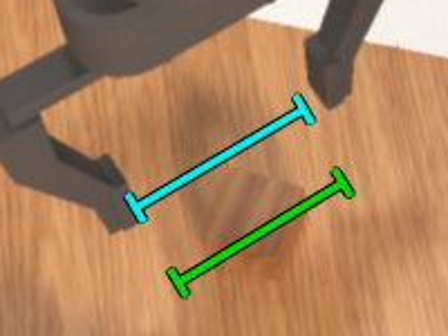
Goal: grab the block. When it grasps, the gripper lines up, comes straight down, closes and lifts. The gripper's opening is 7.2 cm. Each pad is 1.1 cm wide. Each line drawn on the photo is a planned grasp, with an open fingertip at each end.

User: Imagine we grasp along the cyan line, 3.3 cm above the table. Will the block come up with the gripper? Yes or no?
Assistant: No
